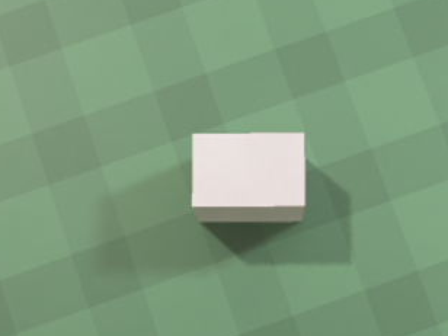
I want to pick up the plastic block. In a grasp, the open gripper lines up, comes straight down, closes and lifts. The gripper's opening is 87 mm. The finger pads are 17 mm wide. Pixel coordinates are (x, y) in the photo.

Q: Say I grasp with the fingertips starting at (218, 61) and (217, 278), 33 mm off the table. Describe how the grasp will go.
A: It's held firmly, and lifts cleanly.
